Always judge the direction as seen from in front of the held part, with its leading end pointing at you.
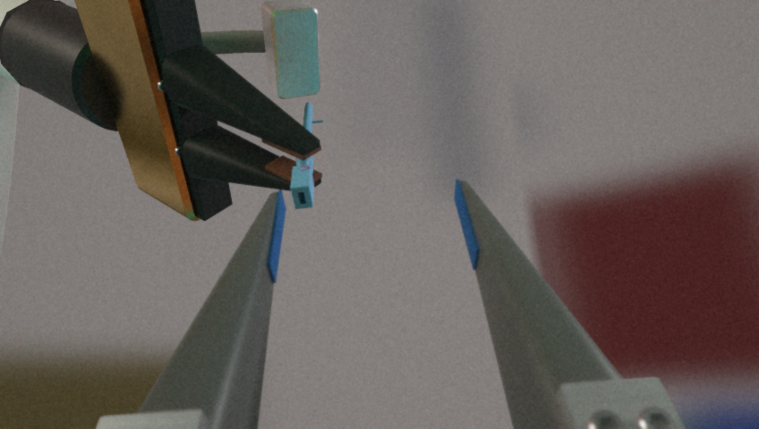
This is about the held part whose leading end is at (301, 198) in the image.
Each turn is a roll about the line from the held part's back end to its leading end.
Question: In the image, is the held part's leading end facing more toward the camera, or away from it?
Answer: toward
